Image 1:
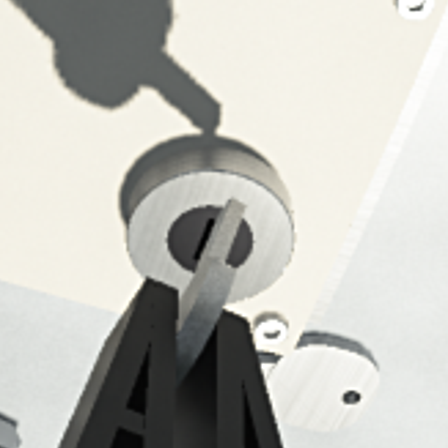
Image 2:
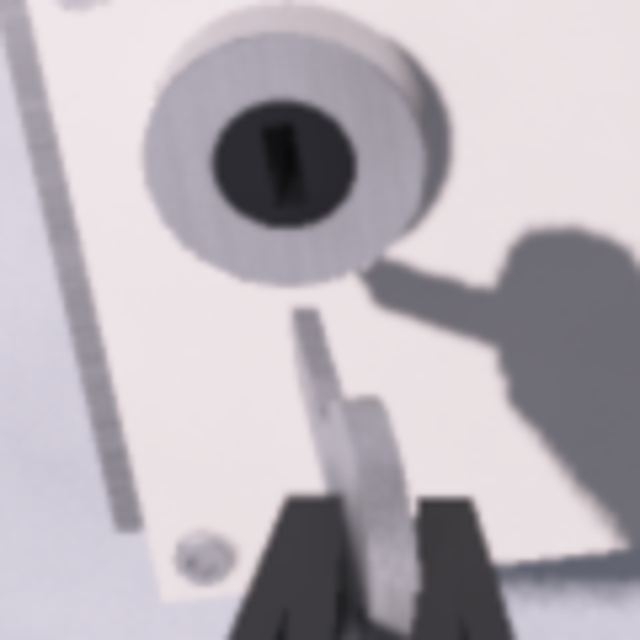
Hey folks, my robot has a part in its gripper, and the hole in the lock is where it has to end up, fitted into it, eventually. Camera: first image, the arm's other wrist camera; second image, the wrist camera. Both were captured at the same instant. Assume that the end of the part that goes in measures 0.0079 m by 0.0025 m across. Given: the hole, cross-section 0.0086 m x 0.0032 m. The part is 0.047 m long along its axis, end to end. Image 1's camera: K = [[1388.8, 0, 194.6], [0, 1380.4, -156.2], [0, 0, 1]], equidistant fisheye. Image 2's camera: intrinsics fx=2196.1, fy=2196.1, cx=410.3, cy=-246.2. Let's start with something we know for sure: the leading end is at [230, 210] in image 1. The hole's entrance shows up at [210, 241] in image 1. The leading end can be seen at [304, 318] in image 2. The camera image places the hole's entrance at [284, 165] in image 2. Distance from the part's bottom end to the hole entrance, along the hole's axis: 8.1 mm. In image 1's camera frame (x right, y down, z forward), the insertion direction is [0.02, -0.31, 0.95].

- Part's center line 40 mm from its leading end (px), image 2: [378, 591]
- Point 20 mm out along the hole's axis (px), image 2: [267, 277]

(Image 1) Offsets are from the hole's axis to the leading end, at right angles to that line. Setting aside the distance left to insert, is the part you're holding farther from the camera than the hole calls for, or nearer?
Nearer

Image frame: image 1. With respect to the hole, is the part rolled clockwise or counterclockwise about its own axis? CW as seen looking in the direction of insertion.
Clockwise

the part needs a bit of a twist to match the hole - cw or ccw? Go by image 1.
ccw
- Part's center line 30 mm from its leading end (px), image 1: [187, 317]
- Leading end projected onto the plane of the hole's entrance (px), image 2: [309, 271]
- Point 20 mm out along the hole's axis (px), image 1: [209, 315]
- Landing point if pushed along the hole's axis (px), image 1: [230, 182]

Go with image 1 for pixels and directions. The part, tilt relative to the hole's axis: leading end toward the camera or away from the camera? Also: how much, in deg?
Away, 4°

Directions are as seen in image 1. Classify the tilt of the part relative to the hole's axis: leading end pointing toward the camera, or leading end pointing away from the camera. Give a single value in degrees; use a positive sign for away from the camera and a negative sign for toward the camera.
4

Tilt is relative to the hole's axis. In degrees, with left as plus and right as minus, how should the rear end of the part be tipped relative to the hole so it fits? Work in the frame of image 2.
+11°
